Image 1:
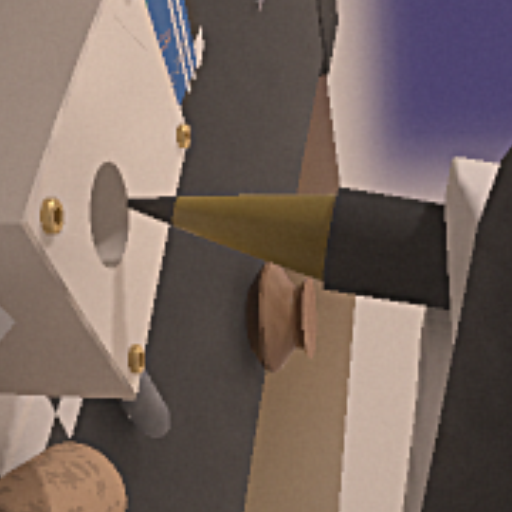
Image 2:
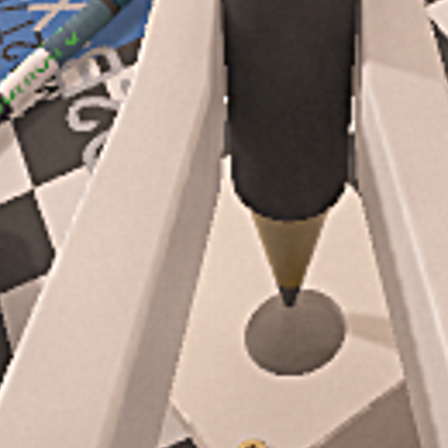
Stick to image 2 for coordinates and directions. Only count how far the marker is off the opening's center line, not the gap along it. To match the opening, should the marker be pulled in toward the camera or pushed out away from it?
Pulled in
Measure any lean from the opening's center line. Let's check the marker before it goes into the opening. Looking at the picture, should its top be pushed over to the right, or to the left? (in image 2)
Left
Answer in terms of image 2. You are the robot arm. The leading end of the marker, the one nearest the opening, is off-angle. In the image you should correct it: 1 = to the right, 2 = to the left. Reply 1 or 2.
1
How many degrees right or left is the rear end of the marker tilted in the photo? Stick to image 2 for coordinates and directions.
11° right.
